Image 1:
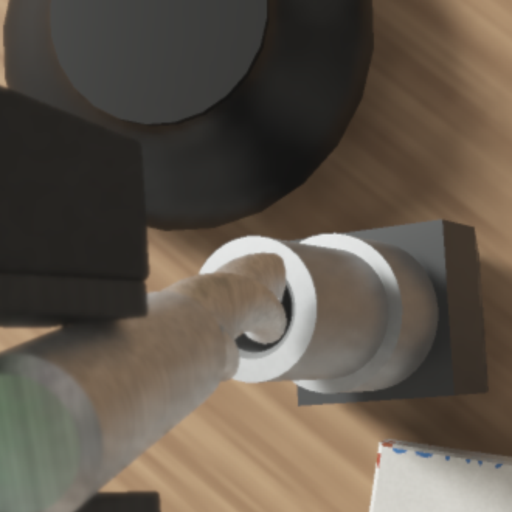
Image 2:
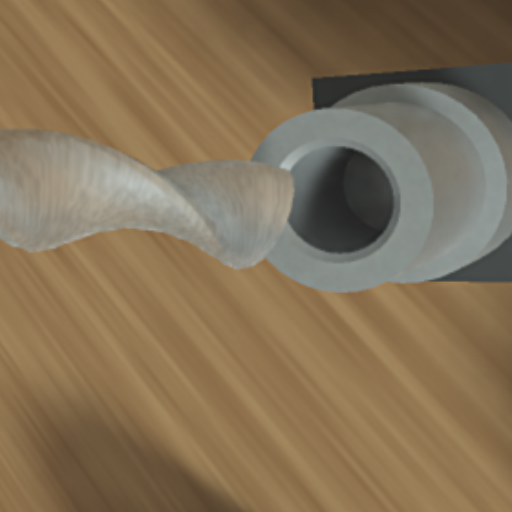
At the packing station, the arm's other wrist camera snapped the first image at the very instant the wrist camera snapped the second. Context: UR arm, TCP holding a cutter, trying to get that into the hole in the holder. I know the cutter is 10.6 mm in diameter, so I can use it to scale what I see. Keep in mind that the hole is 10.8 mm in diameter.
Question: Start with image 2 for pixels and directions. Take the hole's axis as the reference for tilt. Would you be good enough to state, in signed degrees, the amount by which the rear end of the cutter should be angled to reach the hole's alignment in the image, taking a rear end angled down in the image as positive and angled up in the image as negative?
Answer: +14°
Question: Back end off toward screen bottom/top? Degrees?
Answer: Toward screen top, 14°
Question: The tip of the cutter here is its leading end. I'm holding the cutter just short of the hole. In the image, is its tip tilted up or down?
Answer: Down
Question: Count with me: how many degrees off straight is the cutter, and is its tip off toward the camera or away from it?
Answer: 15 degrees, toward the camera.
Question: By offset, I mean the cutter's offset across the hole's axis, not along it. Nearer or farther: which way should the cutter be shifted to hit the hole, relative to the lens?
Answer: Nearer
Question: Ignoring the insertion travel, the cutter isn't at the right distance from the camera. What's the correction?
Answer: Bring it closer to the camera.
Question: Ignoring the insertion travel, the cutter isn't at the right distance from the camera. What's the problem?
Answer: It's too far from the camera.
